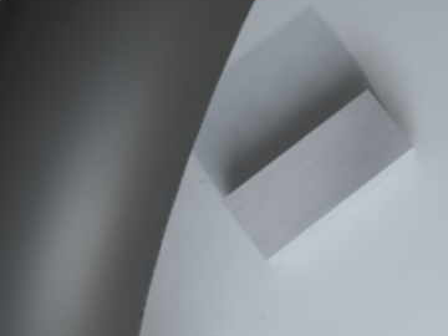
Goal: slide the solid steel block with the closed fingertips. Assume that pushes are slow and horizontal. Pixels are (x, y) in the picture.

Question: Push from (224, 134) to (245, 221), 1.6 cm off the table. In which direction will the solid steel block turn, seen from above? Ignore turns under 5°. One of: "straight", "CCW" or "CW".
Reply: CCW
